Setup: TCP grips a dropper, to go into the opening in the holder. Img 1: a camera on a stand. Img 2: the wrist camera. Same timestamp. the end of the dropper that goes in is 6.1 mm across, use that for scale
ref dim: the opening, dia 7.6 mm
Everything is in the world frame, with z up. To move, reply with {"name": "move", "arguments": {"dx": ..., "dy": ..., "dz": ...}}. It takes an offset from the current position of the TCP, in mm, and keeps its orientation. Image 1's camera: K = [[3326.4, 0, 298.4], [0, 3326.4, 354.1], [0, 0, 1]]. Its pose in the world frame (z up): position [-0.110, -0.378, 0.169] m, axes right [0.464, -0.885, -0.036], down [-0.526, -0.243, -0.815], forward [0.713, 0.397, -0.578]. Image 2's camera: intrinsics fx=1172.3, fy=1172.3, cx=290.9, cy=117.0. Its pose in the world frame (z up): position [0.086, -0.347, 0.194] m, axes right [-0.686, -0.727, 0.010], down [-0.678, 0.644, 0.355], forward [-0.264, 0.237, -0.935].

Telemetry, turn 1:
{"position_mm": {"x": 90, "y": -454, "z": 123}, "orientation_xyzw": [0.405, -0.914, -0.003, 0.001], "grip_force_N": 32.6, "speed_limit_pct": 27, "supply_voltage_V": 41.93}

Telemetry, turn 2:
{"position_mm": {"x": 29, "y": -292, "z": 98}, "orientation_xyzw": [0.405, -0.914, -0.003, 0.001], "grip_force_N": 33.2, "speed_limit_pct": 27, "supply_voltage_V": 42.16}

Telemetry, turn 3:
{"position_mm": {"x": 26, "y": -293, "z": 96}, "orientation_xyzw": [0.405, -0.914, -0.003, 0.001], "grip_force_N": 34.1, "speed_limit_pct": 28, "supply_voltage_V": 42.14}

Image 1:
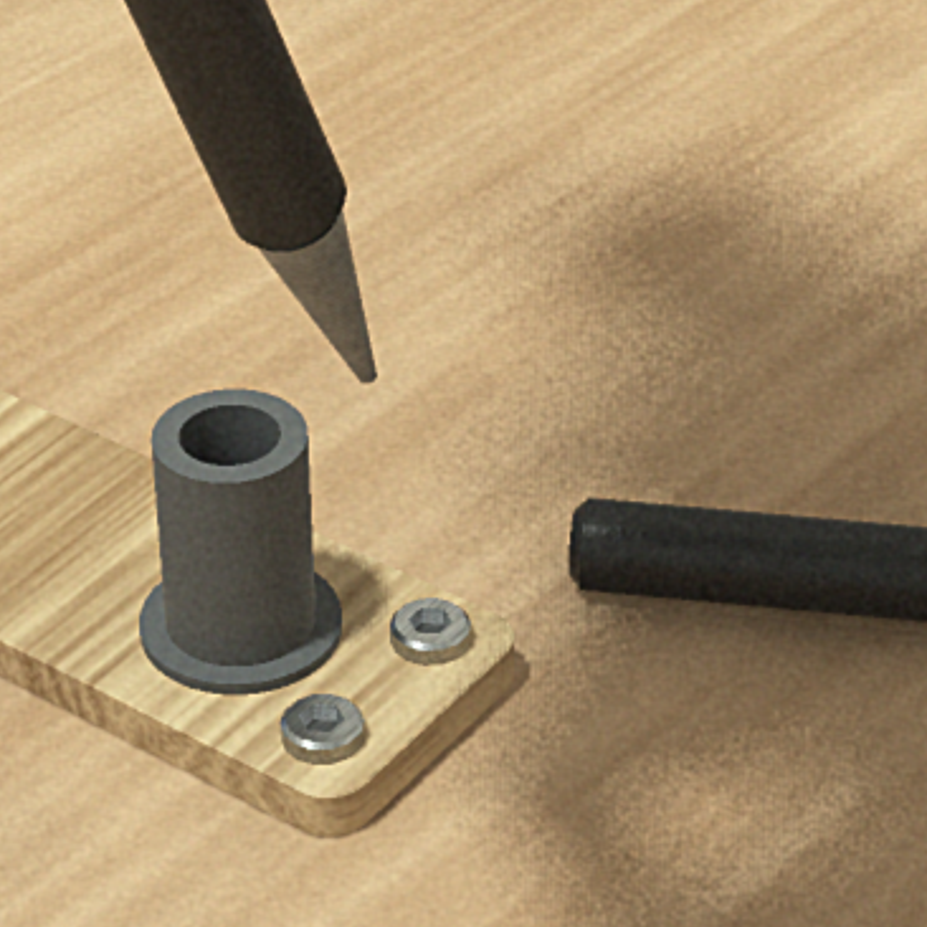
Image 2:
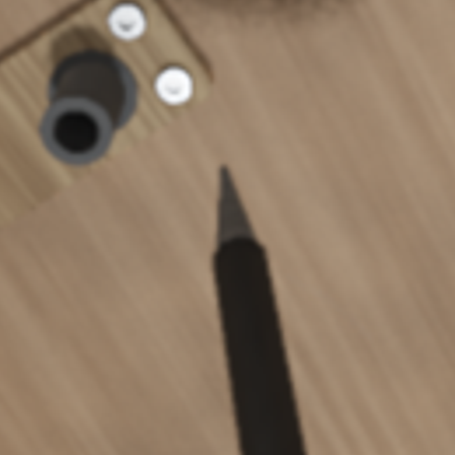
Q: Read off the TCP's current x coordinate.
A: 26
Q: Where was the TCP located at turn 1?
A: {"x": 90, "y": -454, "z": 123}
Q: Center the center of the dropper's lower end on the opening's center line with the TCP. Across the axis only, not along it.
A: {"name": "move", "arguments": {"dx": 15, "dy": 19, "dz": 0}}
